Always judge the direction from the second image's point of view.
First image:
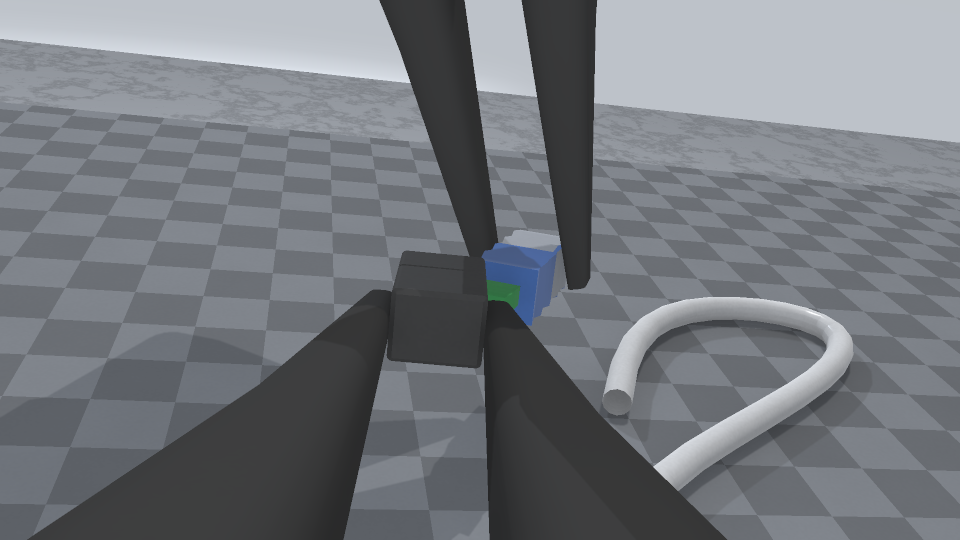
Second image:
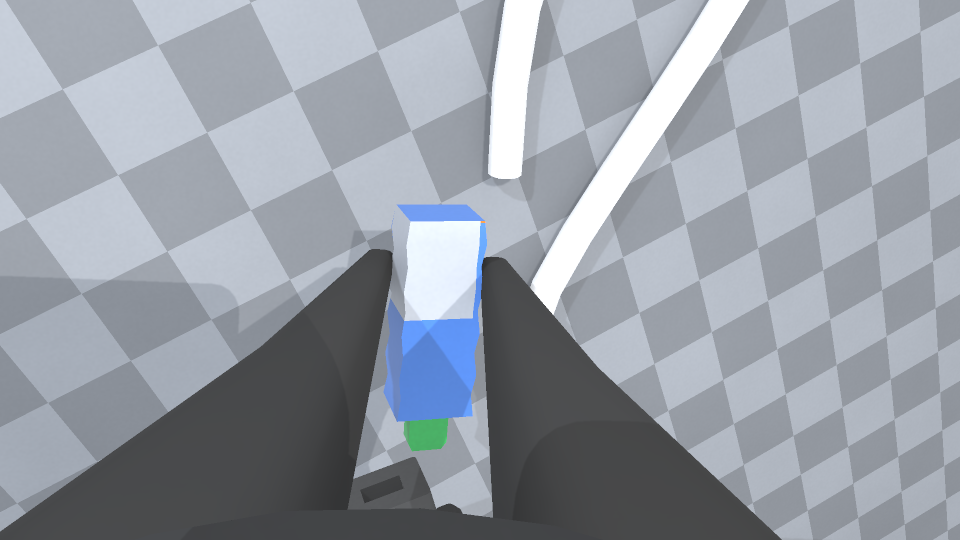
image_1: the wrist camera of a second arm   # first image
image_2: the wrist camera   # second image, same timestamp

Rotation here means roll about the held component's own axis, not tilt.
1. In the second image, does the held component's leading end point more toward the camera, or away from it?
away

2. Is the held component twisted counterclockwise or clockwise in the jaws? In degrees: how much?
counterclockwise, 16°
